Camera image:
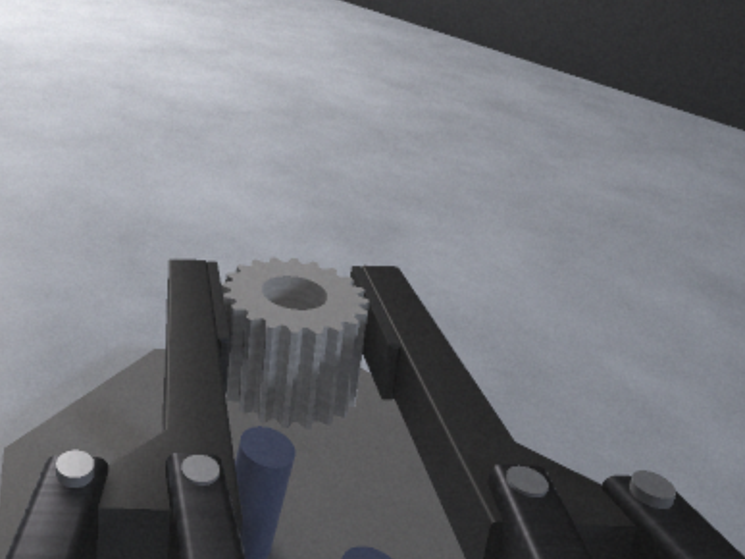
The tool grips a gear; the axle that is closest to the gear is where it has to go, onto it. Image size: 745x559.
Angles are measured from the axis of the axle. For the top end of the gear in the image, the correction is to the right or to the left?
right

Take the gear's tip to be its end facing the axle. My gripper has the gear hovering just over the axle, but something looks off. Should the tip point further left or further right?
Further left.

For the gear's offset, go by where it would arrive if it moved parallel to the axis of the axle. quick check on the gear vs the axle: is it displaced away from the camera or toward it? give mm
toward the camera, 7.7 mm

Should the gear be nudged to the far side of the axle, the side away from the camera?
Yes
